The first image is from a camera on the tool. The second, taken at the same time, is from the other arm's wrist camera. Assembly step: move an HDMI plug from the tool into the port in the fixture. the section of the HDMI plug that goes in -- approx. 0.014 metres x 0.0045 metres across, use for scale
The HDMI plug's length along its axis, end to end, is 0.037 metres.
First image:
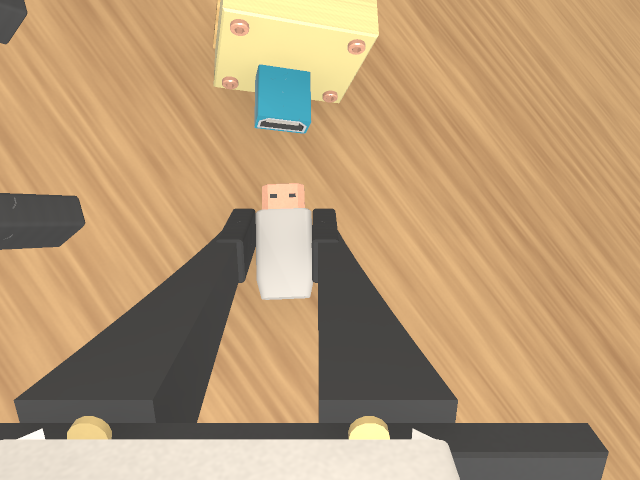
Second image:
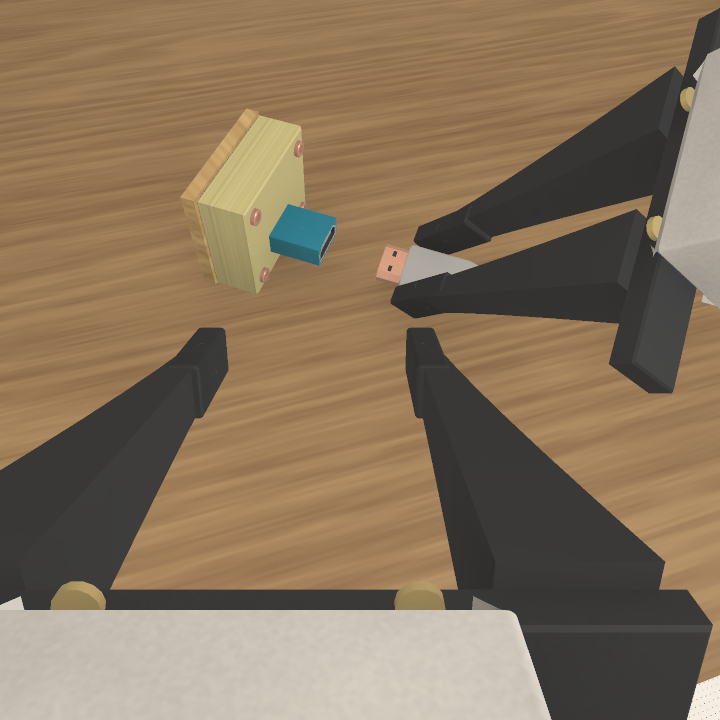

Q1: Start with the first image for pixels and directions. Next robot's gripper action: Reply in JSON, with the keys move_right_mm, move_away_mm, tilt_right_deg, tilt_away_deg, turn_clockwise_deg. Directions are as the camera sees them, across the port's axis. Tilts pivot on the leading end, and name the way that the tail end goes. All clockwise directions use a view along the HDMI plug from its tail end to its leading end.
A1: {"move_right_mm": -0.1, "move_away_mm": -2.9, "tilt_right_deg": -1, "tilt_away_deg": -2, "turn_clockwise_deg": 15}

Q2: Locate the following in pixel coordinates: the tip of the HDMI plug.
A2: (282, 185)

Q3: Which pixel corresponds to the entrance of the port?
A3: (282, 124)

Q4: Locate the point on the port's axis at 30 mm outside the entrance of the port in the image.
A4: (282, 208)

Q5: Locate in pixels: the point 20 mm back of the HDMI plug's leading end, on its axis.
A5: (284, 244)

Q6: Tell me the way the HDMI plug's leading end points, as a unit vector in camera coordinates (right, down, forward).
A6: [-0.04, -0.97, 0.23]

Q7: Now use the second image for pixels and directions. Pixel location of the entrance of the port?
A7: (327, 241)

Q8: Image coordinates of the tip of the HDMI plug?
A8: (381, 260)

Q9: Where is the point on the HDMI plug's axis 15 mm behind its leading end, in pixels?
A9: (419, 271)

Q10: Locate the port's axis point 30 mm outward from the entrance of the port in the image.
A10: (404, 263)

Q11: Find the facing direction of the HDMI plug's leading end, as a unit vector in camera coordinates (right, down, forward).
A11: [-0.95, -0.29, 0.10]

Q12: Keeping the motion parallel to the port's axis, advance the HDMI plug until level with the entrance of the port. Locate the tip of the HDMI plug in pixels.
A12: (328, 245)

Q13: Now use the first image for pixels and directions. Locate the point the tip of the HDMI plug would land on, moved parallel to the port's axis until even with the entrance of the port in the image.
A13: (283, 129)

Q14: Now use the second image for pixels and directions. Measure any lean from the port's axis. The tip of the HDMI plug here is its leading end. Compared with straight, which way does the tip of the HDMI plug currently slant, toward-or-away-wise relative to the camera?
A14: Toward the camera

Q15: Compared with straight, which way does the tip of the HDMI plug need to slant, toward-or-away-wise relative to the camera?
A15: Away from the camera
